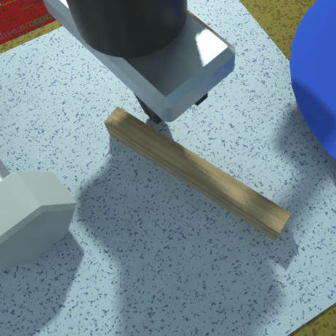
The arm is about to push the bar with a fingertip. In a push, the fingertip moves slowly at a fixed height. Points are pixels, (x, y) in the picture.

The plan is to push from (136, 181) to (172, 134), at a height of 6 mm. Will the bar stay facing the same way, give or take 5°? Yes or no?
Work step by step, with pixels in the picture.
In the picture, it goes mostly up.
The center of mass is at (193, 170).
The push's line passes left of the center of mass.
Pushing up, left of the center of mass, turns it clockwise.
Answer: No
